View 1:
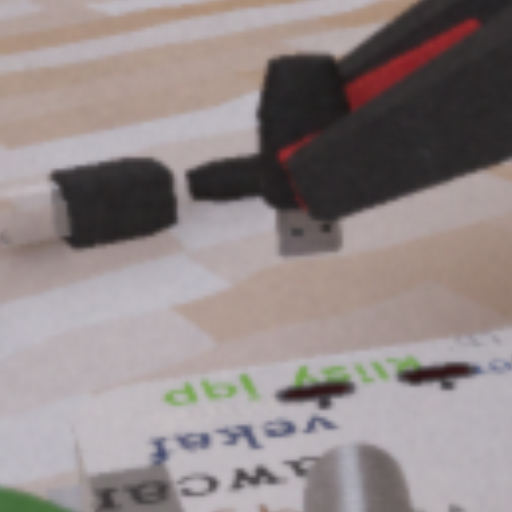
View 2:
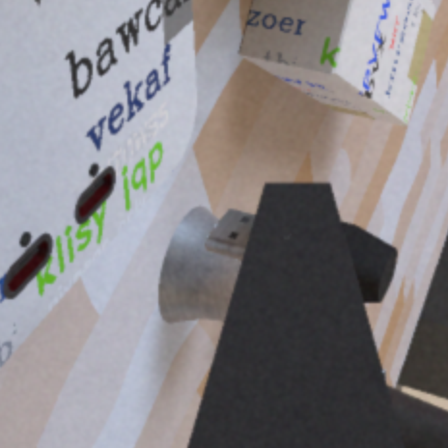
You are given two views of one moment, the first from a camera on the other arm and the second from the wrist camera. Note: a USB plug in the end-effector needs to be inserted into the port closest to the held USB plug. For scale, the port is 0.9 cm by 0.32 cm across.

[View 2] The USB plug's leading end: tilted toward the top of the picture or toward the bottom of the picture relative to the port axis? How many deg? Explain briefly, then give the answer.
Leading end at (217, 228)
20 mm back along its center line: (355, 266)
If it were straight, that would be at (355, 266)
The difference has a component of 0.2 px toward the bottom of the picture
At about 7.73 px/mm, that's 0.2 / 7.73 = 0.0 mm
Its back end leans asin(0.0 / 20) = 0° that way
Answer: 0 degrees
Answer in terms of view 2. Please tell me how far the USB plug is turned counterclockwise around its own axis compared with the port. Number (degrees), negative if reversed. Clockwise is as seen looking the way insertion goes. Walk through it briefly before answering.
Across its leading end, its midline runs from (217, 221) to (217, 235)
Matched to the port, that would run from (217, 221) to (217, 235)
So it's rolled about 0°
Answer: 0
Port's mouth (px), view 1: (315, 391)
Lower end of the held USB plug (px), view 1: (310, 252)
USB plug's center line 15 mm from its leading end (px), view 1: (305, 136)
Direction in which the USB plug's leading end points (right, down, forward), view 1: [0.05, 0.91, 0.42]
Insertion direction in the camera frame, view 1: [0.05, 0.91, 0.42]
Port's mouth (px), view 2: (95, 194)
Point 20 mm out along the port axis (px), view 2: (221, 229)
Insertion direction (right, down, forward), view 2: [-0.92, -0.20, 0.33]
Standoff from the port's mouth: 19.4 mm
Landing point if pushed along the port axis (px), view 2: (95, 195)
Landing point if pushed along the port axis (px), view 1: (316, 391)
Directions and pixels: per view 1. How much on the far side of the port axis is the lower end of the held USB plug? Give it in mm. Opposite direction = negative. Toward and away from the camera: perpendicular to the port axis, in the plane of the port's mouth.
0.1
